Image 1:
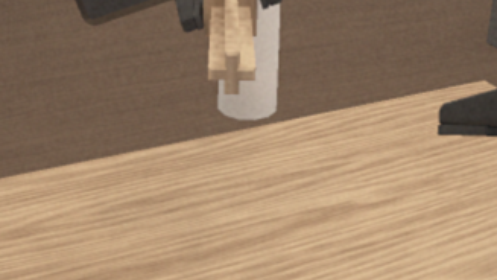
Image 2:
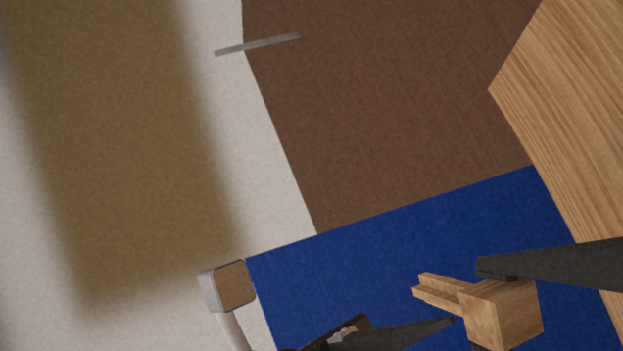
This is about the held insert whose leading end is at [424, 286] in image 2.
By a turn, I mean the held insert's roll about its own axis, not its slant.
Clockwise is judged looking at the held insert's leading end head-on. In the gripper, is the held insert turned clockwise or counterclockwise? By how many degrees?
19° clockwise
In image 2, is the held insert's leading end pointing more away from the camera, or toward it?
Away
